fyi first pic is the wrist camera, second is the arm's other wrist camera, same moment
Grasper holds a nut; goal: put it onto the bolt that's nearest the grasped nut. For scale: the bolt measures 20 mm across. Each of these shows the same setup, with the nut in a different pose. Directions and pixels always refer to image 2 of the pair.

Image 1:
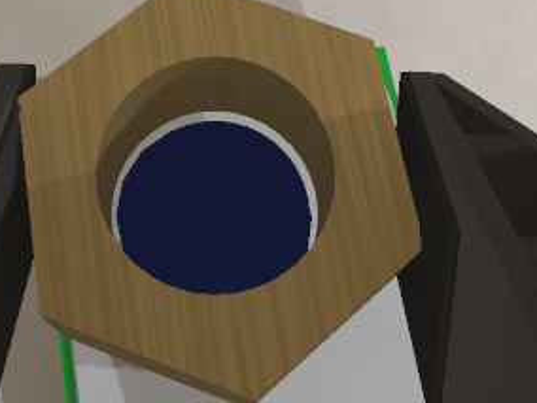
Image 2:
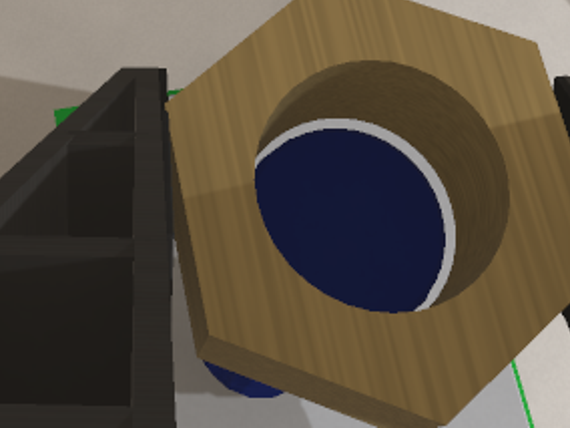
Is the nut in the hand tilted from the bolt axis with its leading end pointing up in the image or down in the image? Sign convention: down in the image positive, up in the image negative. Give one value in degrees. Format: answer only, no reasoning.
0.0

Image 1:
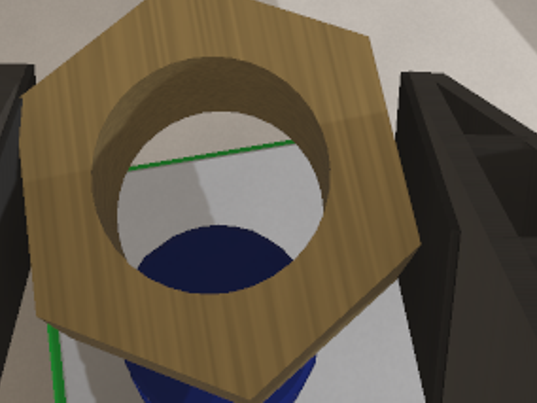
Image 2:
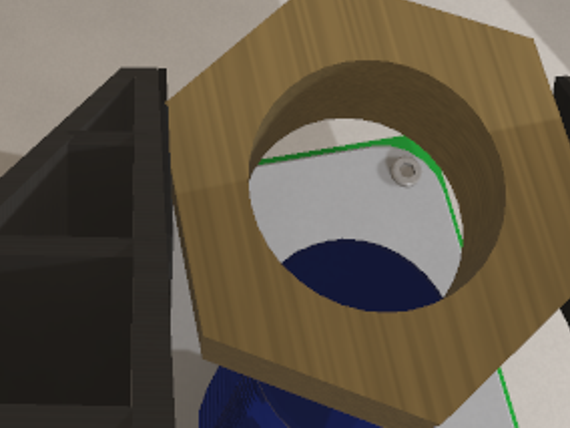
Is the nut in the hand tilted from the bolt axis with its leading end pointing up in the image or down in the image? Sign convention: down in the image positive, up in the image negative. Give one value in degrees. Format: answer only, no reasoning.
-2.2

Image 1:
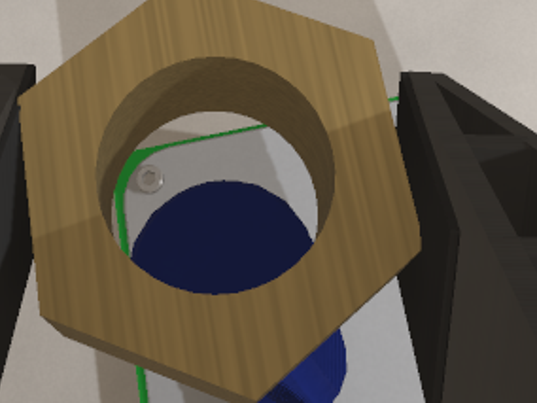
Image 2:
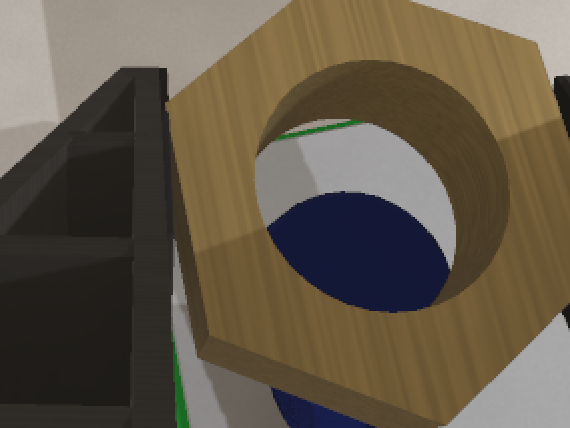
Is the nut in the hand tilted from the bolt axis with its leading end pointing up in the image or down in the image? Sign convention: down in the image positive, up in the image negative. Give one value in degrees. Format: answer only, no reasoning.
-1.5

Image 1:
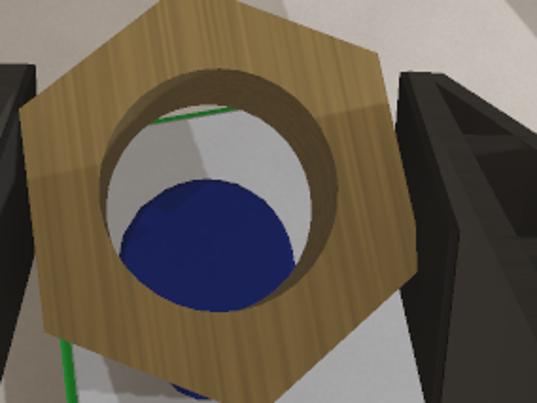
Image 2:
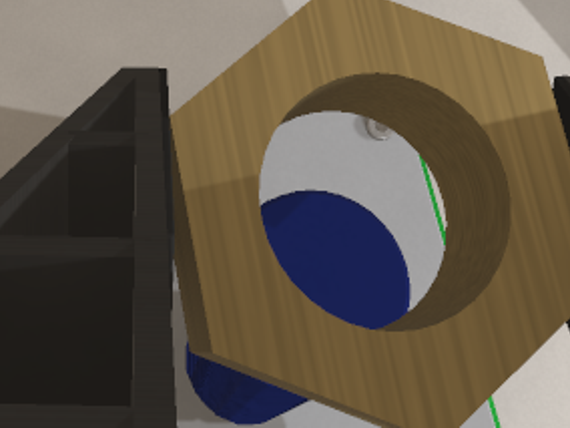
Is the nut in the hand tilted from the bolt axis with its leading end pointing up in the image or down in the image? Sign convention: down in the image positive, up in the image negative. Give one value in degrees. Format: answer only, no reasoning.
-6.0
